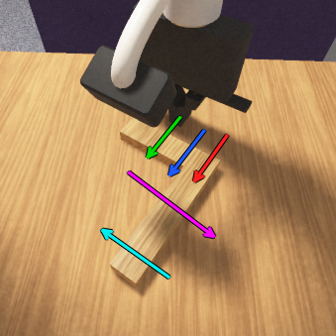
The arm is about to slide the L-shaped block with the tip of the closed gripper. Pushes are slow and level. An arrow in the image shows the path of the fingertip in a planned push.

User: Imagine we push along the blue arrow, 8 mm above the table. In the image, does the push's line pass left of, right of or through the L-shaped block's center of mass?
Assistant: Through it

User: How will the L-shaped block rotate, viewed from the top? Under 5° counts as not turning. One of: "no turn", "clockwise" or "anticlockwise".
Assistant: no turn
